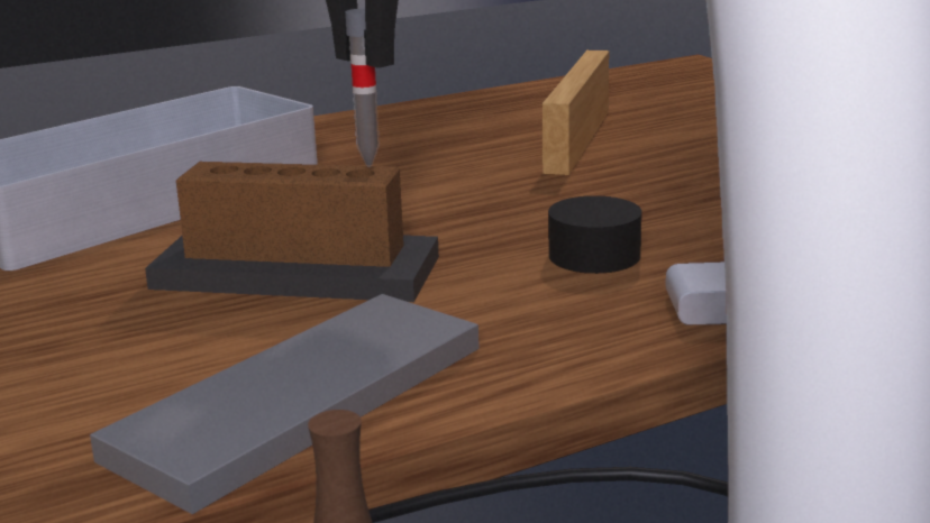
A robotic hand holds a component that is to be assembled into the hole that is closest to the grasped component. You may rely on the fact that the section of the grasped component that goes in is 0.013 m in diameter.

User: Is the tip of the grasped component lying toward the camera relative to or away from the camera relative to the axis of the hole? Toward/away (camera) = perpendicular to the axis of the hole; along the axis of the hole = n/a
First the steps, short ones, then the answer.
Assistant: Leading end at (369, 166), hole at (360, 173)
Gap along the axis ≈ 2.8 mm
Pushed straight in, it lands at (369, 170)
Its miss has a component of 2.1 px away from the camera
Scale that way ≈ 0.54 px/mm
Offset = 2.1 / 0.54 = 3.9 mm
Answer: Away
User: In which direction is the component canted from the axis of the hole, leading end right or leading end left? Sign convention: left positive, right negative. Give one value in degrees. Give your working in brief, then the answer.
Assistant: Leading end at (369, 166)
50 mm back along its center line: (363, 79)
If it were straight, that would be at (363, 79)
The difference has a component of 0.0 px right
At about 1.83 px/mm, that's 0.0 / 1.83 = 0.0 mm
Its back end leans asin(0.0 / 50) = 0° that way
Answer: 0
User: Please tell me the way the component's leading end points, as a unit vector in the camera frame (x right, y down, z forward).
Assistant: [0.03, 0.93, 0.35]
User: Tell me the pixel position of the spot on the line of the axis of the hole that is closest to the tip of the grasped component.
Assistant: (360, 168)
